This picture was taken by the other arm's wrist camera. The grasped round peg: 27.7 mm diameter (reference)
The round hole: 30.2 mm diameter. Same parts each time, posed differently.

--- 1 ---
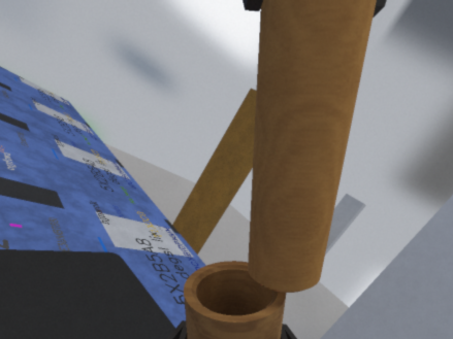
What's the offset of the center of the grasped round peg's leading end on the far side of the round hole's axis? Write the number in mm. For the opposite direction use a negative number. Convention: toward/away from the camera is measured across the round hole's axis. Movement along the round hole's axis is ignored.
5
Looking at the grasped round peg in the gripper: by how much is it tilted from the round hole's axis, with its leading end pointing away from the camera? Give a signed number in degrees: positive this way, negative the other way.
0
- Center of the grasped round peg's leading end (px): [282, 274]
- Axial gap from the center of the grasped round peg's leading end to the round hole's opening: 4 mm

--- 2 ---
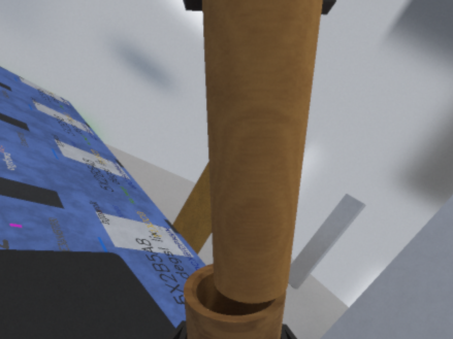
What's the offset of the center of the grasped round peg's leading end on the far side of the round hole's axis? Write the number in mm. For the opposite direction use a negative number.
-1
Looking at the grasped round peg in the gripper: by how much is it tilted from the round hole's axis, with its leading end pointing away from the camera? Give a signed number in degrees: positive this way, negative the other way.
1
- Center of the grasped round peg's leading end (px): [250, 283]
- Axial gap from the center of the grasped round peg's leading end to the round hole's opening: 3 mm

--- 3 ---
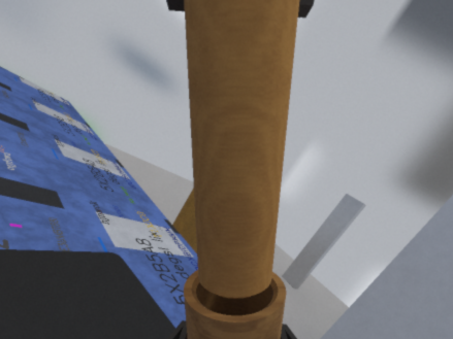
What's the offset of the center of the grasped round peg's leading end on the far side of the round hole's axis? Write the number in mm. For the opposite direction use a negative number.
0
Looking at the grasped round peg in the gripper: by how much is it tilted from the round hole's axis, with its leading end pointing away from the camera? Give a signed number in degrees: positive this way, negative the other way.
0
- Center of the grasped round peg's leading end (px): [234, 279]
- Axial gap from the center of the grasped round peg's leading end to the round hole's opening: 3 mm

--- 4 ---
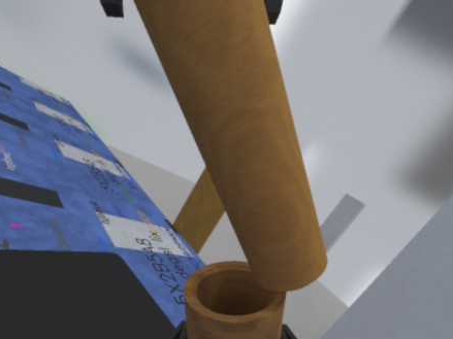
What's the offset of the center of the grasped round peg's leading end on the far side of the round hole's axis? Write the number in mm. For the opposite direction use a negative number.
5
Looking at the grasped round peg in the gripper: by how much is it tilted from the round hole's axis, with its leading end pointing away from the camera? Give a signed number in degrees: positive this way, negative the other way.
7
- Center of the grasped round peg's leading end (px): [290, 269]
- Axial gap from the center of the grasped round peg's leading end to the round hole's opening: 7 mm

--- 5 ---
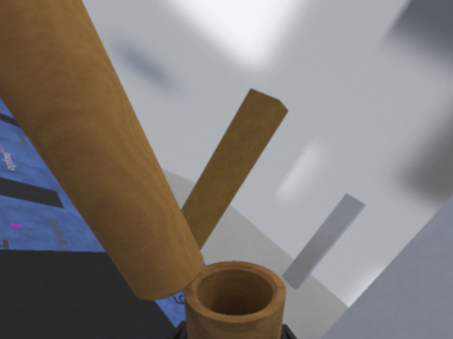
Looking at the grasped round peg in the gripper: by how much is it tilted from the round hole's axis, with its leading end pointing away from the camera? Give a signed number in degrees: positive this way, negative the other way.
1
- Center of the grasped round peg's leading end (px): [171, 277]
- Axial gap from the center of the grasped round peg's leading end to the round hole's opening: 6 mm

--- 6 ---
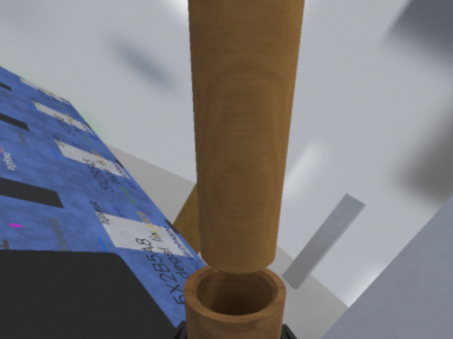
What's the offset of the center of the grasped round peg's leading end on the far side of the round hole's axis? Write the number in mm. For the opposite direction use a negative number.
2
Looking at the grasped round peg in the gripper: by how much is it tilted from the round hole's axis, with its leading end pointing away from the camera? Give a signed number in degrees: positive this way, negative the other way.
3
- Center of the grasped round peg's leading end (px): [237, 256]
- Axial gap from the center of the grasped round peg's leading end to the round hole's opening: 12 mm

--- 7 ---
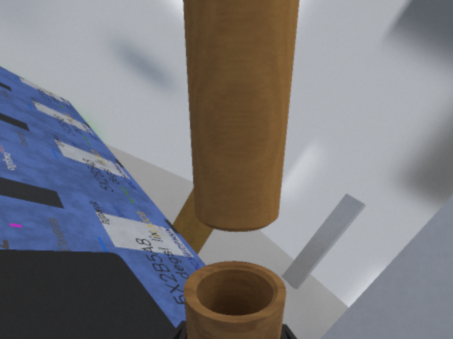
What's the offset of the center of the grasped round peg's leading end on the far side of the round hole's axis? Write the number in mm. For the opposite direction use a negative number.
-1
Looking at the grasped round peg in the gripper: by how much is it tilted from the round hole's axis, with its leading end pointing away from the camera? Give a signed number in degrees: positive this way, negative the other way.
0
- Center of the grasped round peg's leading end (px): [236, 217]
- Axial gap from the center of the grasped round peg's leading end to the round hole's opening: 29 mm
